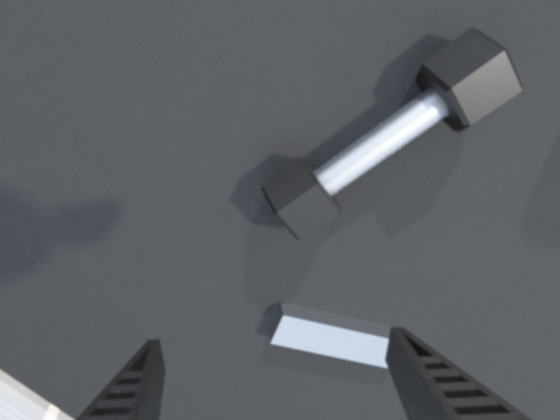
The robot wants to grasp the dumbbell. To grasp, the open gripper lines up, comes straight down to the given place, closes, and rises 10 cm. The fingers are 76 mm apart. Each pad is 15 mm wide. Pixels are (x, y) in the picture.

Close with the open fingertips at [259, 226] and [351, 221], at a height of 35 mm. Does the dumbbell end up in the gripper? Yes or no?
No
